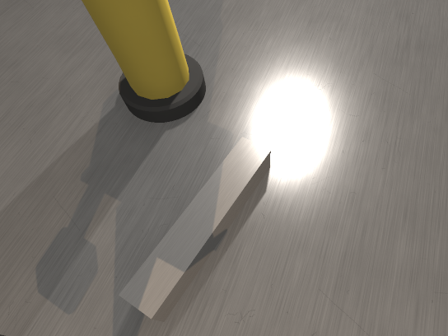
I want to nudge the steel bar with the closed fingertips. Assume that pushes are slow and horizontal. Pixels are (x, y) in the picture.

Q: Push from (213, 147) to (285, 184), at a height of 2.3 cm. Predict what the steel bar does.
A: It slides, and turns clockwise by about 35° (seen from above).
